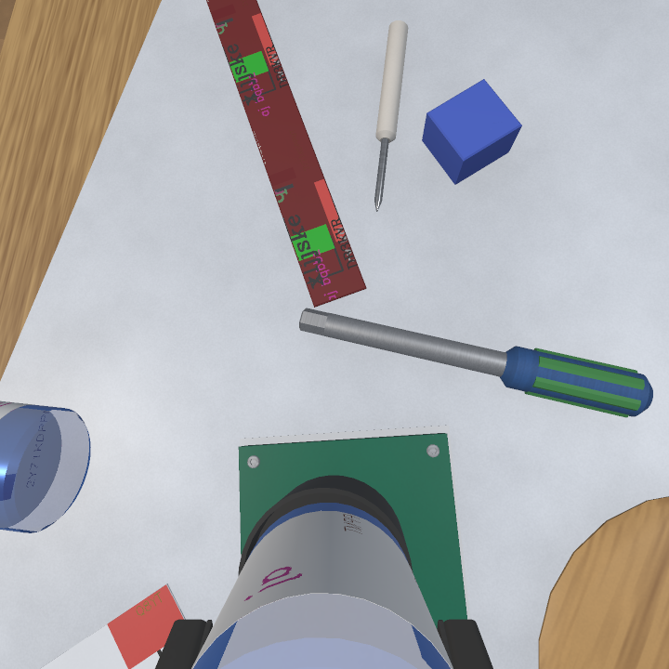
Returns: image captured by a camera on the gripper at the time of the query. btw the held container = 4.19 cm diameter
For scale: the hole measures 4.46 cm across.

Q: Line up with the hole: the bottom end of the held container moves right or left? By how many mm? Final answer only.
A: left, 1 mm

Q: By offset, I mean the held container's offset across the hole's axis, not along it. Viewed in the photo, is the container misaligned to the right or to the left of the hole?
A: Right

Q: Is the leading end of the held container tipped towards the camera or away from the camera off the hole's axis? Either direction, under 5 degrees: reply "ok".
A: ok

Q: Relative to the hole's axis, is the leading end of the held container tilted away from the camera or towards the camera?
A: towards

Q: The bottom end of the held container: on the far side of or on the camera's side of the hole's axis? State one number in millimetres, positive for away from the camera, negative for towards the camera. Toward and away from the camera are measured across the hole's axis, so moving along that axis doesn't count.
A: -1

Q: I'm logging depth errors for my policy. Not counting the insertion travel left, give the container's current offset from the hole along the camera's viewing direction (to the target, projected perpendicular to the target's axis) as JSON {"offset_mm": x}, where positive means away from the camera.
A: {"offset_mm": -1}

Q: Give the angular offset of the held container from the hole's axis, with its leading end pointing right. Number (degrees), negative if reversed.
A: -6
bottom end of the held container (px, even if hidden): (327, 587)
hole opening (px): (324, 580)
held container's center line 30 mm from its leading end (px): (325, 655)
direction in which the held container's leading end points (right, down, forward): [0.00, 0.12, 0.99]
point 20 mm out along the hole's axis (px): (315, 609)
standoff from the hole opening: 8 mm
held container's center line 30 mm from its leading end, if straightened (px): (312, 641)
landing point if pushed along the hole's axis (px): (330, 576)
